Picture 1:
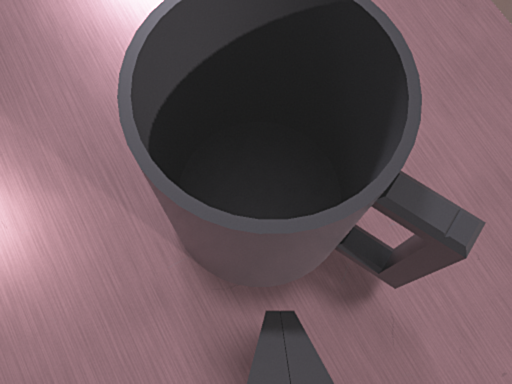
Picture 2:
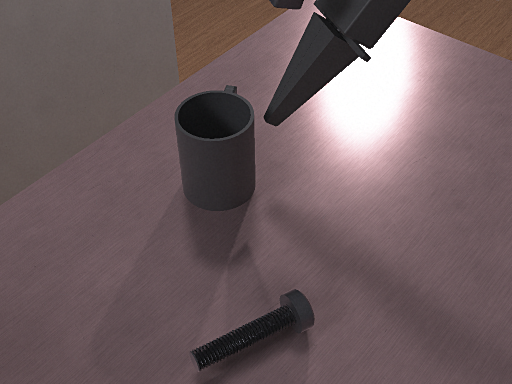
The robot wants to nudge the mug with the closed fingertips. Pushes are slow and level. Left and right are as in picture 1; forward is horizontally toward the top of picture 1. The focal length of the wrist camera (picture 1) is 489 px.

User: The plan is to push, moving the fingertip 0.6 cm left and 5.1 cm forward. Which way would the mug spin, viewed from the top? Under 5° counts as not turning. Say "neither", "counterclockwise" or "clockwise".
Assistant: clockwise
